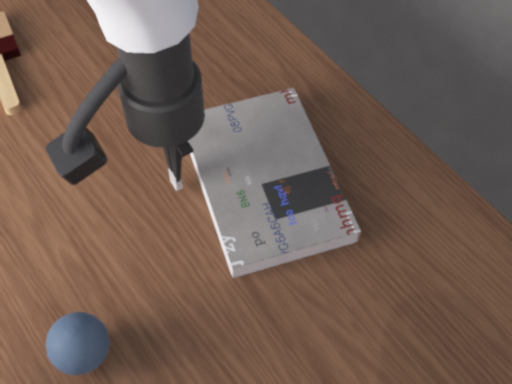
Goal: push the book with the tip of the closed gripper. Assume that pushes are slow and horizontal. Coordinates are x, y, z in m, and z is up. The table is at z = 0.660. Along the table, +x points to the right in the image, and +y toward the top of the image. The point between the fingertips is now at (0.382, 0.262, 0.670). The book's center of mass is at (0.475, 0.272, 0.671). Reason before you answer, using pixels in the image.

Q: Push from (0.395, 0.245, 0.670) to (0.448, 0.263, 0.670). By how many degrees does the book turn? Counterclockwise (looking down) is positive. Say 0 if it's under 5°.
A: Center of mass: (265, 176)
Path: (188, 198) to (239, 184)
The line of the push goes through the center of mass.
That leaves almost no lever to turn it.
Answer: 0
